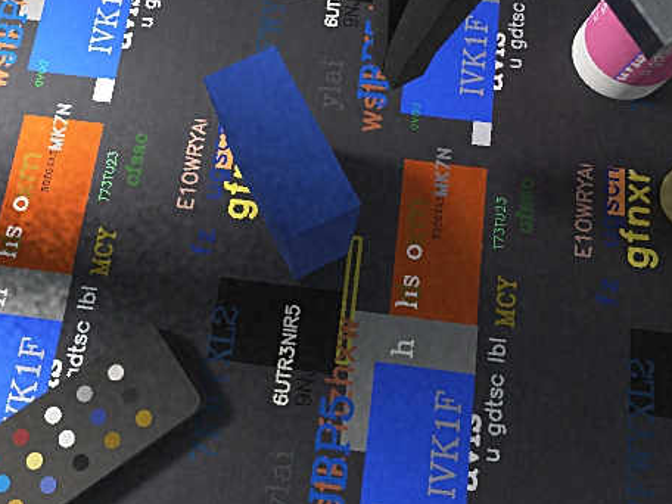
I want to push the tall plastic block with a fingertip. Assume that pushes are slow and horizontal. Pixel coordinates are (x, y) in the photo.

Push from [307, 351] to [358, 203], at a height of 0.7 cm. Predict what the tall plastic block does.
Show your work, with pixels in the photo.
In the photo, it goes mostly up.
The center of mass is at [285, 178]. Projected to the push's height, it's at [289, 202].
The push's line passes right of the center of mass.
Pushing up, right of the center of mass, turns it counterclockwise.
Answer: It slides, and turns counterclockwise by about 50° (seen from above).
